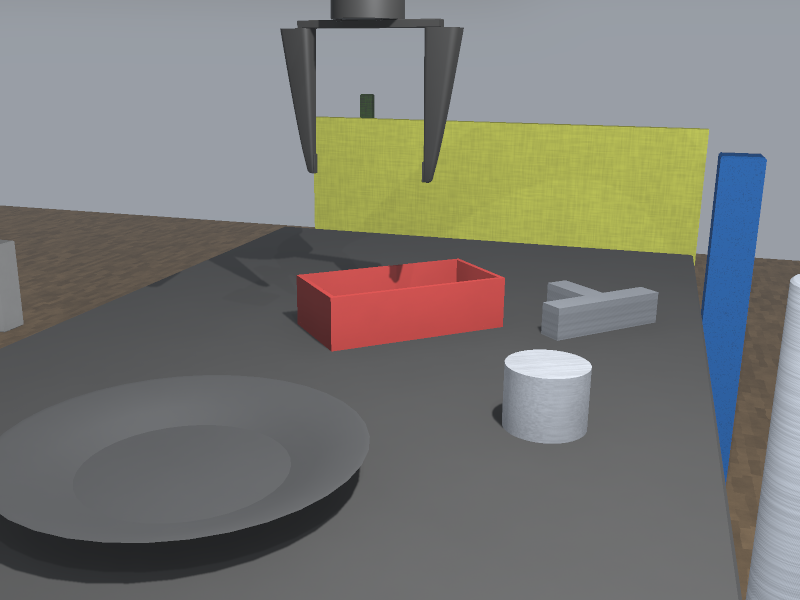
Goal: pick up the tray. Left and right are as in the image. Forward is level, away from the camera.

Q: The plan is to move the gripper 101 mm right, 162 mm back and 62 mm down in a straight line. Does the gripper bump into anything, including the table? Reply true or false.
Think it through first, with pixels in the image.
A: Path of the gripper's tip: (367, 177) to (520, 313)
Height above the table: 128 mm to 66 mm
Nothing is in the way.
Answer: false
